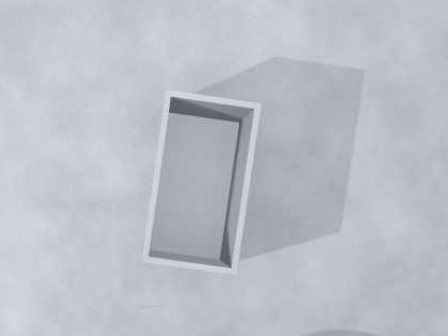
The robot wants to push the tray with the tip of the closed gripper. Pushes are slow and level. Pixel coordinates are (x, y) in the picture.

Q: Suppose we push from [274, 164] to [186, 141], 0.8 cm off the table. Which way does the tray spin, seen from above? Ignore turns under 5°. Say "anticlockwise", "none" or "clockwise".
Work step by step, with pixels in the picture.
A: In the picture, it goes mostly left.
The center of mass is at [196, 185].
The push's line passes above the center of mass.
Pushing left, above the center of mass, turns it counterclockwise.
Answer: anticlockwise
